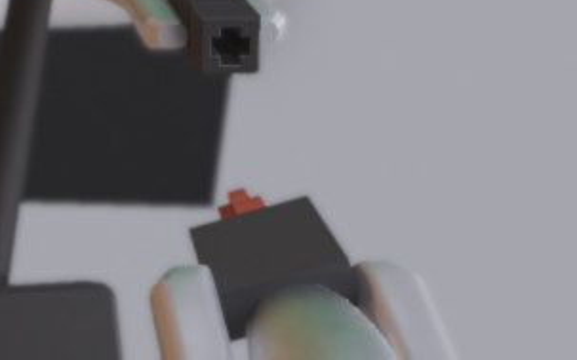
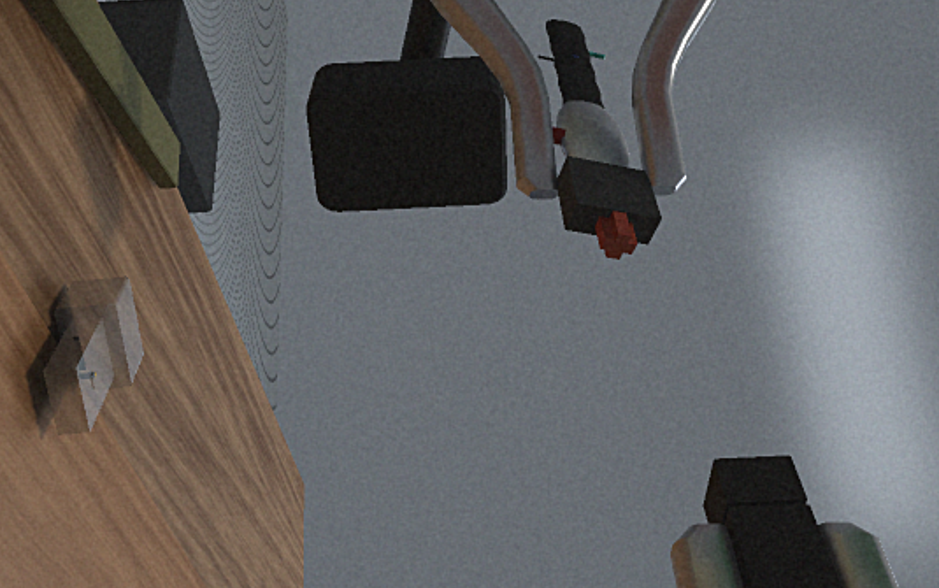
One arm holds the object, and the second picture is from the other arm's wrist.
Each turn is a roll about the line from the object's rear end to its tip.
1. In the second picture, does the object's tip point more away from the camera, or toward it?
toward
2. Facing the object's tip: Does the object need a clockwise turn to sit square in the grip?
no
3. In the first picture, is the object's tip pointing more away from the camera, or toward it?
away
